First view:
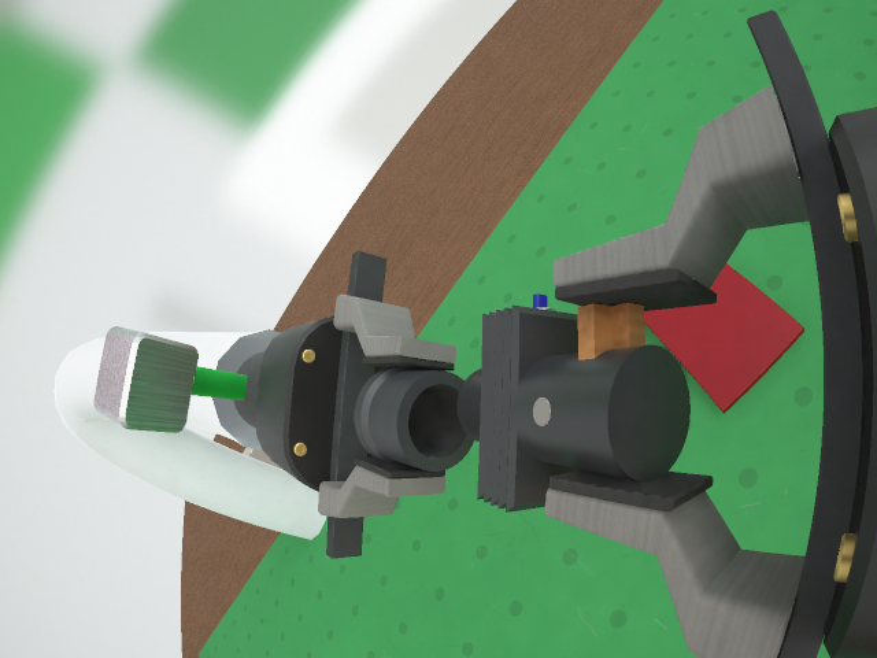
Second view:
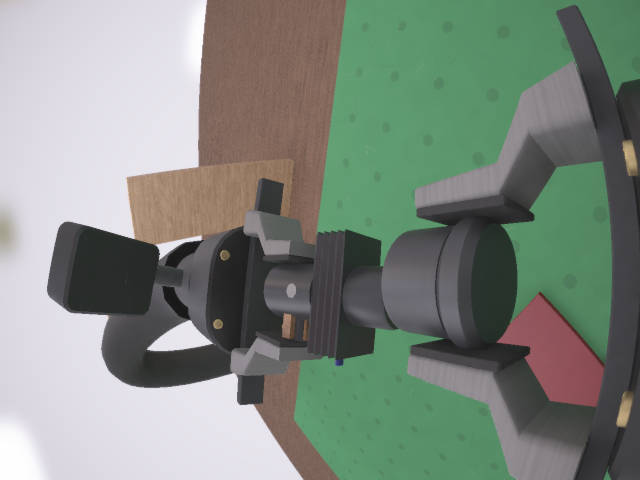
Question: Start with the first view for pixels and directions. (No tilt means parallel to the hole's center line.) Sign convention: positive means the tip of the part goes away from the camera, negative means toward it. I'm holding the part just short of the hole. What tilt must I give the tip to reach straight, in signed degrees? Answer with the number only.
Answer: -13.0

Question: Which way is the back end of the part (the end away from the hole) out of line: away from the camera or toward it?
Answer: Toward it

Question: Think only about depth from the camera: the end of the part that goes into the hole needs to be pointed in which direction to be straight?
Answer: Toward the camera

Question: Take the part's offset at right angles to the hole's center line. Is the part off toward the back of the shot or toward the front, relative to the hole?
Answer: Toward the back

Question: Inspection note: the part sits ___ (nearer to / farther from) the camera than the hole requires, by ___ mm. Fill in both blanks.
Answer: Farther from, 6.4 mm

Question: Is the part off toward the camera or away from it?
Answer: away

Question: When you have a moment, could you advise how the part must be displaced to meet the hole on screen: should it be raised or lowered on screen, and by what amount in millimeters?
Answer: Lowered, 5.9 mm
